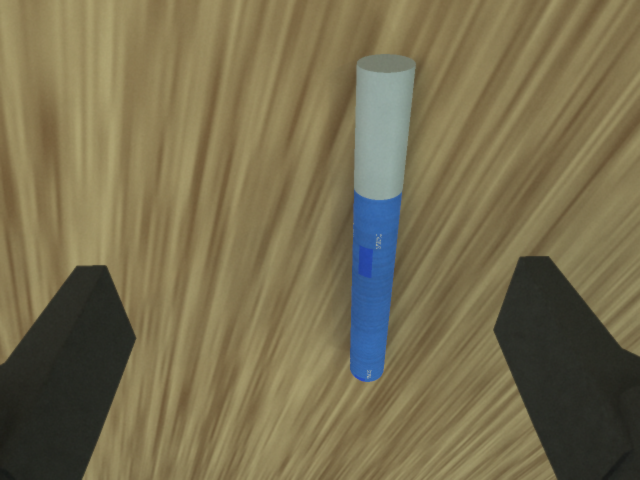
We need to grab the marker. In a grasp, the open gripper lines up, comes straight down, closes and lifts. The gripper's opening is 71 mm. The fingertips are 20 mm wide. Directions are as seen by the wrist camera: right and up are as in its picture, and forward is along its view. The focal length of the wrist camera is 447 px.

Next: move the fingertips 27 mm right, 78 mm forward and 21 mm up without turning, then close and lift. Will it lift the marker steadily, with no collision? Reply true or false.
true
